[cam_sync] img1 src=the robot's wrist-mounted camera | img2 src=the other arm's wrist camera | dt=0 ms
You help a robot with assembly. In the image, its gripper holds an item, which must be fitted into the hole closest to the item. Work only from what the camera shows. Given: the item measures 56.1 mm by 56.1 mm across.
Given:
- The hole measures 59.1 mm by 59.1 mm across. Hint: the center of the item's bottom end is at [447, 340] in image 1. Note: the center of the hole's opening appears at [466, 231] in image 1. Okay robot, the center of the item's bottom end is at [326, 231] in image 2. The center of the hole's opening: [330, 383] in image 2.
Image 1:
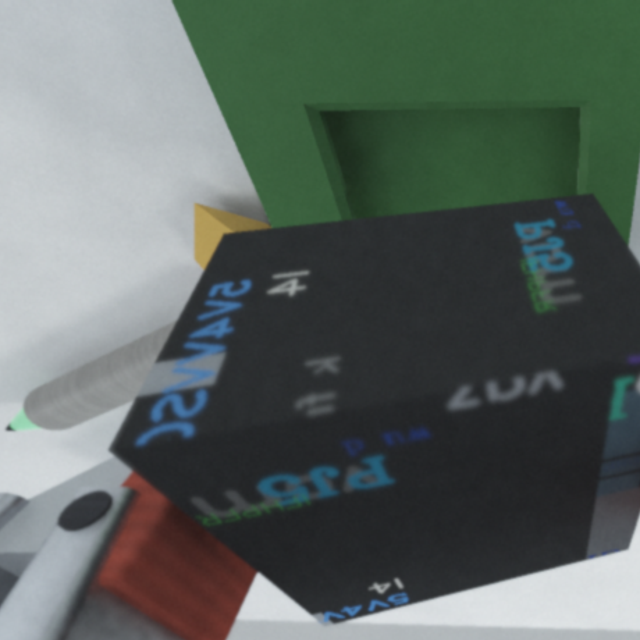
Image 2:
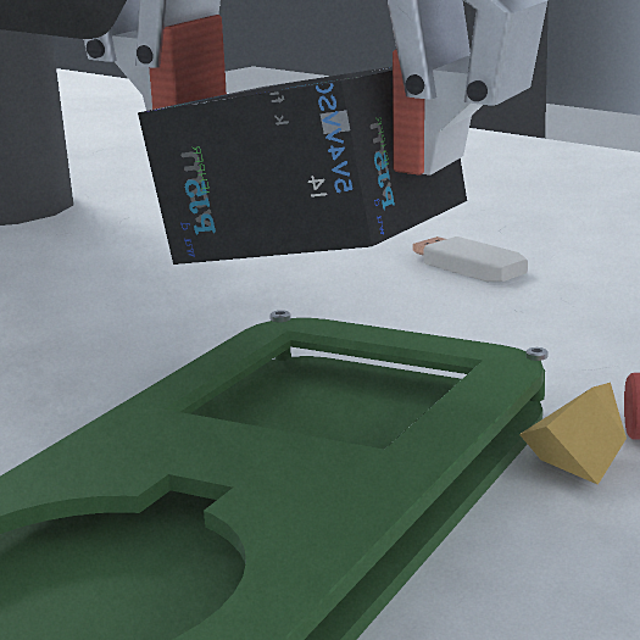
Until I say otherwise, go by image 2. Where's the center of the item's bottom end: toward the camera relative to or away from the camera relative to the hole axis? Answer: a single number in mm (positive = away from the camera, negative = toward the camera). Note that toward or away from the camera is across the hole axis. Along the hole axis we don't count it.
1.6

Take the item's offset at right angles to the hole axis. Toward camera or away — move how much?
1.6 mm toward the camera.

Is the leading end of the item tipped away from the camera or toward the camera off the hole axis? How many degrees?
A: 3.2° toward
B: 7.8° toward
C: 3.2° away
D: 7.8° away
B

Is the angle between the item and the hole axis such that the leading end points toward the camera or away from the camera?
Toward

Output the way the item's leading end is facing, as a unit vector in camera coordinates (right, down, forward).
[0.16, 0.94, 0.30]

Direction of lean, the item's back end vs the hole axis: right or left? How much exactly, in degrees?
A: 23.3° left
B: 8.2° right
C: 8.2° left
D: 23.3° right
C

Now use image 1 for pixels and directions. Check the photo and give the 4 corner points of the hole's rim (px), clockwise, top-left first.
[315, 113], [582, 109], [573, 315], [381, 320]

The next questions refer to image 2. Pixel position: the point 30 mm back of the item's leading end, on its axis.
[302, 113]

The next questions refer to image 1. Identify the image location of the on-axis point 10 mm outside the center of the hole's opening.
[462, 250]

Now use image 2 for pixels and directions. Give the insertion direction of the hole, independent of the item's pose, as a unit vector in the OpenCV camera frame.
[0.00, 0.91, 0.42]

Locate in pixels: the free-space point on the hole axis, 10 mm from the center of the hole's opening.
[329, 348]

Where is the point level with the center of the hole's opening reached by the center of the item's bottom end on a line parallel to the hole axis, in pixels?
[333, 381]

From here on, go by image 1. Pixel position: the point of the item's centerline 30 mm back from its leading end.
[462, 474]

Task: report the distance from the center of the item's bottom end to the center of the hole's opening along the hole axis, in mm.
41.6 mm

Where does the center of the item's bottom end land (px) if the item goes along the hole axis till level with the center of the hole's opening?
[467, 237]

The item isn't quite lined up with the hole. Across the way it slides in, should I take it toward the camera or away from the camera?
toward

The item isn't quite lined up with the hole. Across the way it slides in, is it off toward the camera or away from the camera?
away
